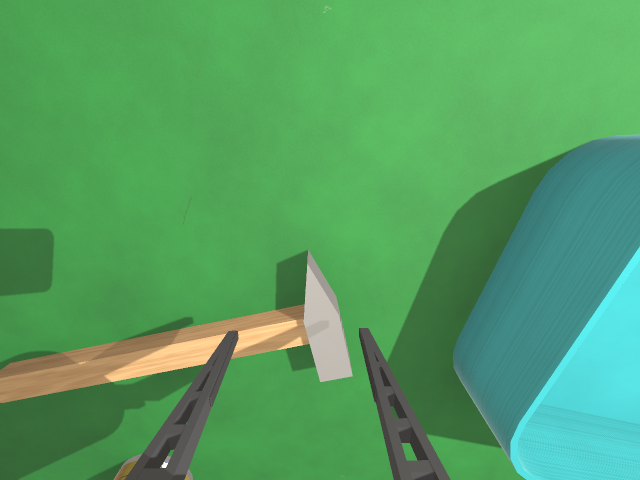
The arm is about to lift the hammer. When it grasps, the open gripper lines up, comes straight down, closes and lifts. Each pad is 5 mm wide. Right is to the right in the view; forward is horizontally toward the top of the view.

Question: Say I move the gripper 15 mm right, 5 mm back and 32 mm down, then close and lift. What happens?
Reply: It's held firmly, and lifts cleanly.

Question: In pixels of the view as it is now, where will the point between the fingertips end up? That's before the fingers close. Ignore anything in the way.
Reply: (323, 307)

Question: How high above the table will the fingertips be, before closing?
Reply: 13 mm

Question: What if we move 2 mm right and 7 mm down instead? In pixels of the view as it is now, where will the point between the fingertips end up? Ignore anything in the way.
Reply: (302, 325)

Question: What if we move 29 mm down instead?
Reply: (301, 304)
